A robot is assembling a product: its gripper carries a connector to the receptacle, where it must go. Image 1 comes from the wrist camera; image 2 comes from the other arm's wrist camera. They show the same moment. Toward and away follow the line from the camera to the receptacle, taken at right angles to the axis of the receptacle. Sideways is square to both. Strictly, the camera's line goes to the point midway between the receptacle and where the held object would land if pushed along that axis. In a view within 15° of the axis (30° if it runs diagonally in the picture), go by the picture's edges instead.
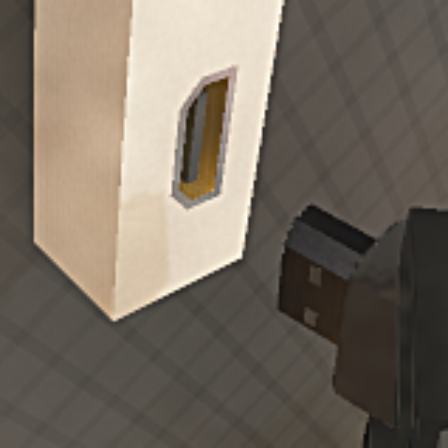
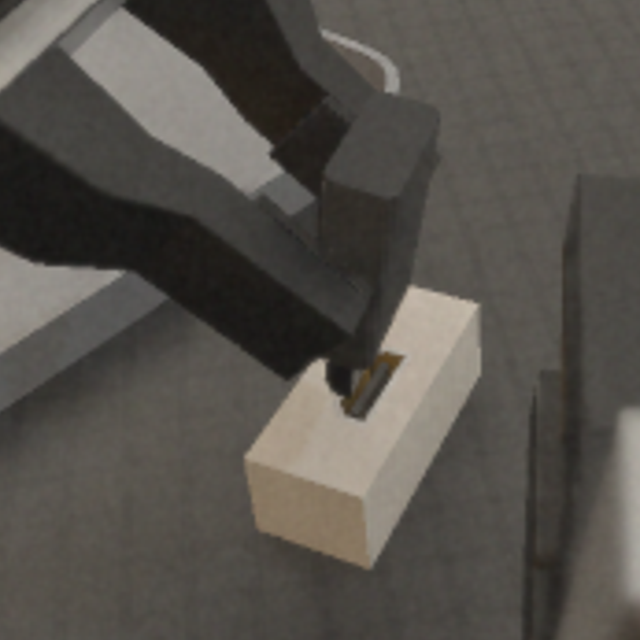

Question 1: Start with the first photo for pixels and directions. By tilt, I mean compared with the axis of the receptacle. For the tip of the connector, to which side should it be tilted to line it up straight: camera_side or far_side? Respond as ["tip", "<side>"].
["tip", "far_side"]
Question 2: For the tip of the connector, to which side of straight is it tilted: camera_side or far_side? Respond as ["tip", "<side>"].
["tip", "camera_side"]
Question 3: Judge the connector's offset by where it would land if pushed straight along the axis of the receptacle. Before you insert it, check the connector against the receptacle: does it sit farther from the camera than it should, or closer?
Farther
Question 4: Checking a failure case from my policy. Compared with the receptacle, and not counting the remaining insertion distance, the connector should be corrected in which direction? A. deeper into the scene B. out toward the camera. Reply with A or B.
B
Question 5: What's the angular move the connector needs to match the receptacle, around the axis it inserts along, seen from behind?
7 degrees clockwise
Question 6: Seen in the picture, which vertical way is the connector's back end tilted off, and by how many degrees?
Up, 9°
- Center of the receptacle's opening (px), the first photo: (202, 143)
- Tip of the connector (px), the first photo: (291, 264)
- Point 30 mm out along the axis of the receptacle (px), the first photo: (419, 314)
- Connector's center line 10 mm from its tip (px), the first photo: (373, 311)
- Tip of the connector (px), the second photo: (351, 359)
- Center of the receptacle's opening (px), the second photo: (369, 383)
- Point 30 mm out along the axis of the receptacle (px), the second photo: (354, 227)
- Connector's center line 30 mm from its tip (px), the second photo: (376, 197)
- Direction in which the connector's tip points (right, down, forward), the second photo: [-0.13, 0.75, 0.64]
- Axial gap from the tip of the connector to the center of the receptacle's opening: 13 mm
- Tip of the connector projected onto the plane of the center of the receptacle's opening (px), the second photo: (358, 424)
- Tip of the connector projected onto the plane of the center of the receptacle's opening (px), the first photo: (209, 196)
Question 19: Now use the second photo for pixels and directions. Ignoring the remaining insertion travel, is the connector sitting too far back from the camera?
No.
